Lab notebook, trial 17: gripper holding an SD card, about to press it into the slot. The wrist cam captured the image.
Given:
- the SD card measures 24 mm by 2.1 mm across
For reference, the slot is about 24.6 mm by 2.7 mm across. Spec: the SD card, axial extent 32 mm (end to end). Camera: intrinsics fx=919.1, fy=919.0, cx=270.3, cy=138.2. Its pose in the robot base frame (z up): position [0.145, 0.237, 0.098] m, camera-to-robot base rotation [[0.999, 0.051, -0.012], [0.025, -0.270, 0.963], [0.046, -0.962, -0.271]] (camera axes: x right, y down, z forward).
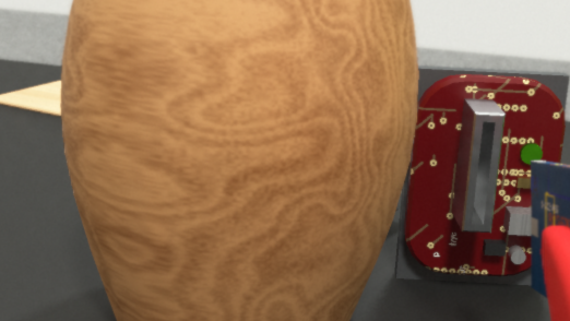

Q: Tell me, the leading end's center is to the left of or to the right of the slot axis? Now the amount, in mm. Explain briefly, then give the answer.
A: Leading end at (536, 224), slot at (483, 174)
Gap along the axis ≈ 37.9 mm
Pushed straight in, it lands at (494, 164)
Its miss has a component of 10.4 px to the right
Scale that way ≈ 4.39 px/mm
Offset = 10.4 / 4.39 = 2.4 mm
Final answer: right, 2.4 mm
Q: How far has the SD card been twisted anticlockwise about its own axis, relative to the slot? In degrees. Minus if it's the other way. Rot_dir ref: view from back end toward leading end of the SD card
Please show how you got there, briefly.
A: Across its leading end, its midline runs from (536, 160) to (536, 287)
Matched to the slot, that would run from (539, 160) to (532, 287)
So it's rolled about 3° anticlockwise
Final answer: 3
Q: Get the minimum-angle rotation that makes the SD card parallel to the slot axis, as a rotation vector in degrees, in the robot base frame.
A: [14, 0, 0]
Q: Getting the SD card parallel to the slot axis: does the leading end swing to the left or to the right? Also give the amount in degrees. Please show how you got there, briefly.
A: Leading end at (536, 224)
10 mm back along its center line: (551, 230)
If it were straight, that would be at (550, 244)
The difference has a component of 0.7 px to the right
At about 5.65 px/mm, that's 0.7 / 5.65 = 0.1 mm
Its back end leans asin(0.1 / 10) = 1° that way, so its leading end points to the left
Final answer: right, 1°
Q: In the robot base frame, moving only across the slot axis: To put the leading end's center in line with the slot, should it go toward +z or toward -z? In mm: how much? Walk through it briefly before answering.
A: Move to the right ≈ -2.4 mm, along [1.00, 0.00, 0.05]
Move toward the bottom of the picture ≈ 2.3 mm, along [0.05, 0.00, -1.00]
z: -2.4 × 0.05 + 2.3 × -1.0 = -2.4 mm
Final answer: -z, 2.4 mm
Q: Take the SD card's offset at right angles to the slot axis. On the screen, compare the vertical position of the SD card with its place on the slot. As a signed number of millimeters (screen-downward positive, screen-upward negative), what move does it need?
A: +2.3 mm
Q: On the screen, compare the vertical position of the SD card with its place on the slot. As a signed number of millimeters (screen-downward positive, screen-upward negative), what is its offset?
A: -2.3 mm
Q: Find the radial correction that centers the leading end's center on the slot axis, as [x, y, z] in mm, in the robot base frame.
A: [-2.3, 0.0, -2.4]
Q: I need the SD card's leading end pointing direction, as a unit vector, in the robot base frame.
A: [0.00, 0.97, -0.25]
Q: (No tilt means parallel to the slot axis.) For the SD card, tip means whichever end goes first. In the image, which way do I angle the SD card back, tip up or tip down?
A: Tip up
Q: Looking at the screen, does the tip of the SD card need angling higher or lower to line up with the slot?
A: Higher
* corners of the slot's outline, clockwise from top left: (483, 121), (495, 122), (483, 224), (471, 224)
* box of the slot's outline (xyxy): [471, 121, 495, 224]
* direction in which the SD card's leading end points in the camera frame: [0.01, -0.02, 1.00]
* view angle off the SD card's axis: 17°
